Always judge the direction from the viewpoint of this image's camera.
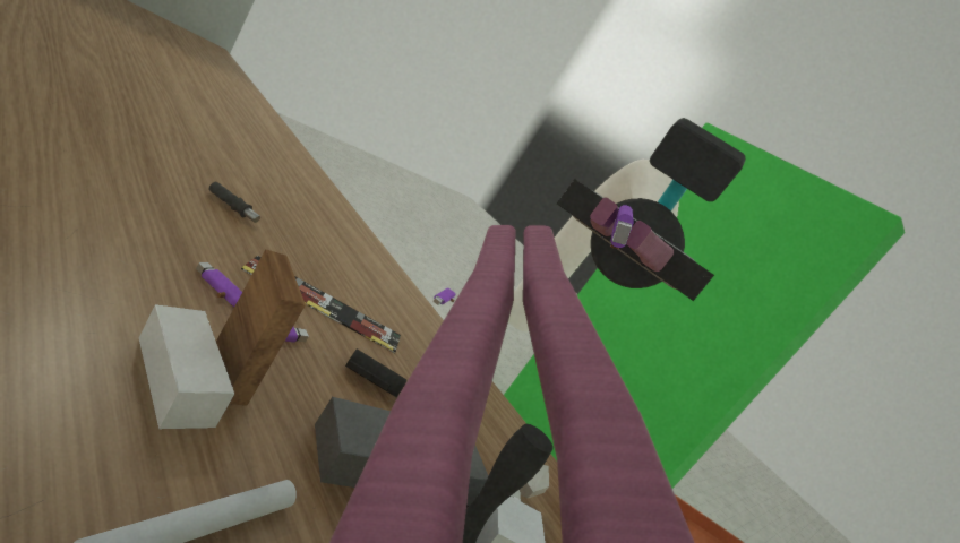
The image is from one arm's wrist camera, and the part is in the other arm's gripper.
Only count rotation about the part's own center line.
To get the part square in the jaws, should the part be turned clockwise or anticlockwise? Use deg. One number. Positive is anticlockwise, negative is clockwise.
-18
